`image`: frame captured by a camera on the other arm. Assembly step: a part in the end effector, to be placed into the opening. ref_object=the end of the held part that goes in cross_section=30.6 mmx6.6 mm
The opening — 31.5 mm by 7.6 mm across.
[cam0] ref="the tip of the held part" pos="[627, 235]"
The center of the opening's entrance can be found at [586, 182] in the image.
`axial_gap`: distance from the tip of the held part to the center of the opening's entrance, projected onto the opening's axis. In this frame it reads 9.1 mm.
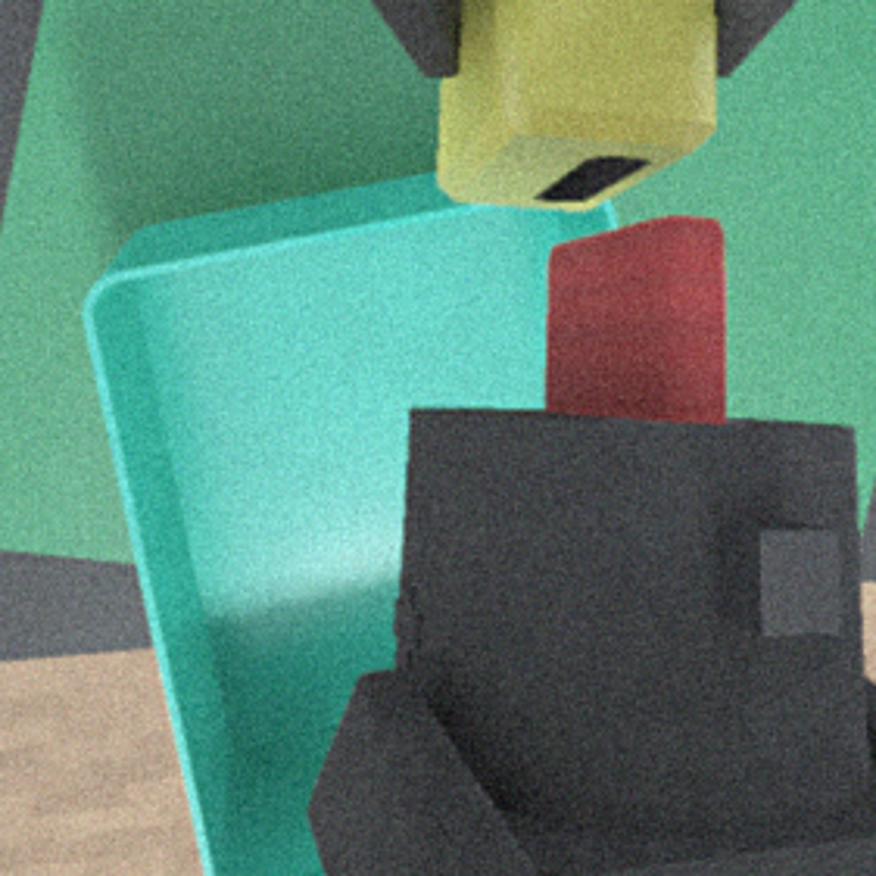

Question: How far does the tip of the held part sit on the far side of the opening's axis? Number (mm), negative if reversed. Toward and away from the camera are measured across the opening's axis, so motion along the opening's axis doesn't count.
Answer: -18

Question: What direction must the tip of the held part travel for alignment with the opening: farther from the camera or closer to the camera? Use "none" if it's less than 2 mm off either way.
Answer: farther

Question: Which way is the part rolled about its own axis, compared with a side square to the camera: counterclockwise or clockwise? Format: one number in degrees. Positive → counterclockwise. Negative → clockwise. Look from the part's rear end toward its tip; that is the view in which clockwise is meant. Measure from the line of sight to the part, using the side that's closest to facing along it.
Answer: -28

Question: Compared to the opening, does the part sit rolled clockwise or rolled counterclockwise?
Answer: clockwise

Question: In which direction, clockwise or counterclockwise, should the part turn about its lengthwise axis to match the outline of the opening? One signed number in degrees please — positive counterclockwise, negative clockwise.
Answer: 10

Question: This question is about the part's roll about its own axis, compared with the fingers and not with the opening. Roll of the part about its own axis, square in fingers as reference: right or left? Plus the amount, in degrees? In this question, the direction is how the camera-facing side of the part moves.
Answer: 19 degrees left

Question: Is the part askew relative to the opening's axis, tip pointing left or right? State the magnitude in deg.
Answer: 0 degrees

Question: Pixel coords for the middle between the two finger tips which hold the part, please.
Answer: [571, 683]

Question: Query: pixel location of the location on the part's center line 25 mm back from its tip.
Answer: [624, 483]

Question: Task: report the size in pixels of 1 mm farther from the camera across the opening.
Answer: 1.5

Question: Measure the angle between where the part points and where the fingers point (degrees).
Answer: 61

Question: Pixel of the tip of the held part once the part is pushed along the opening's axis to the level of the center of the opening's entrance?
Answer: [627, 150]

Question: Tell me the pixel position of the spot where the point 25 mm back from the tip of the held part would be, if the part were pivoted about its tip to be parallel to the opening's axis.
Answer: [625, 483]

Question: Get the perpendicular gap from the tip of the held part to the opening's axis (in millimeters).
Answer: 19
